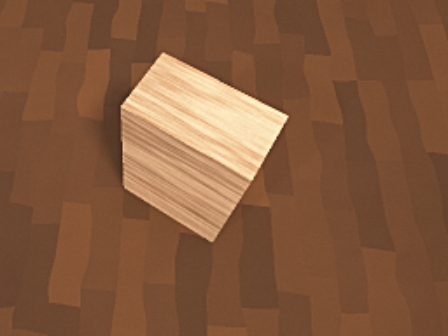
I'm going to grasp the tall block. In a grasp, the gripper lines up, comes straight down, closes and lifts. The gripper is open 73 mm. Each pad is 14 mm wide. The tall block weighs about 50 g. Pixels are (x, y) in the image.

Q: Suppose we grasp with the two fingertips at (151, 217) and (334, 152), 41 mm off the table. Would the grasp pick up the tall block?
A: No.
